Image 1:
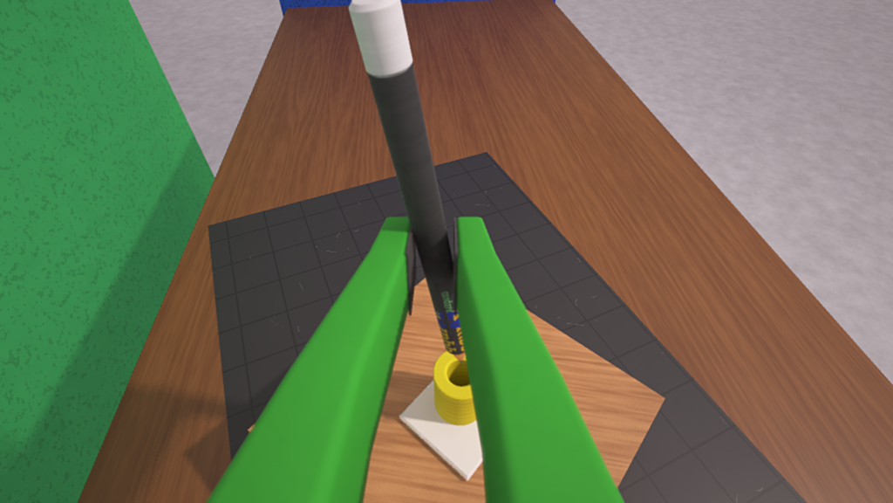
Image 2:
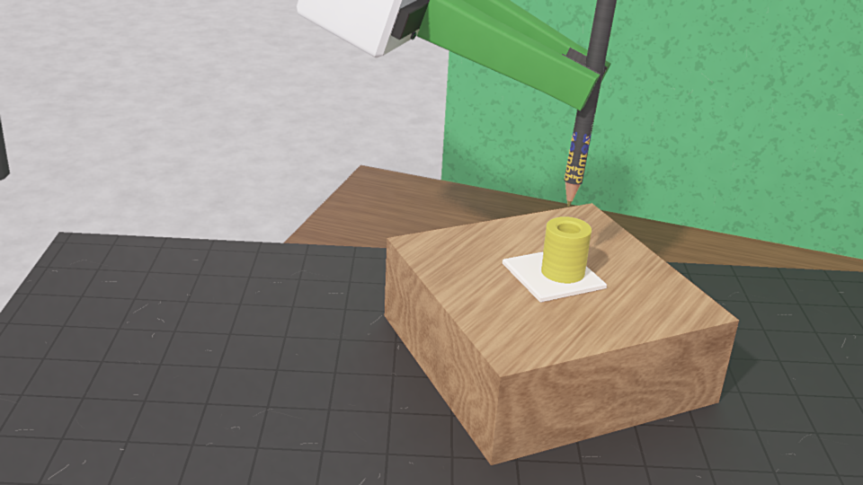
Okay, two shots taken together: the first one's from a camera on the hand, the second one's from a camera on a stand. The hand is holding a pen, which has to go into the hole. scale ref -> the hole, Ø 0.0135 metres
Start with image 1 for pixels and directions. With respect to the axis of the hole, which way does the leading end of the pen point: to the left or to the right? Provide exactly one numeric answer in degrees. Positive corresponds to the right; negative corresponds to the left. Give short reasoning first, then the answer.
Leading end at (461, 361)
50 mm back along its center line: (444, 291)
If it were straight, that would be at (465, 291)
The difference has a component of 20.8 px to the left
At about 2.83 px/mm, that's 20.8 / 2.83 = 7.3 mm
Its top leans asin(7.3 / 50) = 8° that way, so its leading end points to the right
Final answer: +8
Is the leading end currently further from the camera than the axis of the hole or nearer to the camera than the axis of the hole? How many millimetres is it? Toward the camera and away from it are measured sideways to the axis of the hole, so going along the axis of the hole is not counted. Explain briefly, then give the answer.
Image 1: leading end at (461, 361), hole at (461, 371)
Image 2: leading end at (568, 206), hole at (569, 226)
Let g be the gap along the axis, d the offset away from image 1's camera, and s the offset to the right in image 1
s ≈ -0.1 mm
In image 1 it looks 4.2 mm out along the axis: 0.46 g + 0.89 d = 4.2
In image 2 it looks 11.7 mm out along the axis: 0.89 g - 0.14 d - 0.44 s = 11.7
Solving: g = 12.8 mm, d = -1.9 mm
Final answer: 1.9 mm nearer
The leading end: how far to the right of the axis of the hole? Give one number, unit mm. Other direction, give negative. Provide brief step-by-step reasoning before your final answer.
Leading end at (461, 361), hole at (461, 371)
Gap along the axis ≈ 12.8 mm
Pushed straight in, it lands at (460, 375)
Its miss has a component of 0.2 px to the left
Scale that way ≈ 2.17 px/mm
Offset = 0.2 / 2.17 = 0.1 mm
Final answer: -0.1
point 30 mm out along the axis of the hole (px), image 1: (462, 336)
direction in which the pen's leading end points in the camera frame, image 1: [0.15, 0.69, 0.71]
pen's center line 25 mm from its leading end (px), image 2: (576, 164)
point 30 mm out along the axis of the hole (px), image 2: (575, 179)
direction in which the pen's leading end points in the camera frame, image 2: [-0.12, 0.92, 0.37]
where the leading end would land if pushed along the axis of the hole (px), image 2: (565, 226)
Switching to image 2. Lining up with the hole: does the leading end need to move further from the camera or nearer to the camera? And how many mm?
0.7 mm nearer
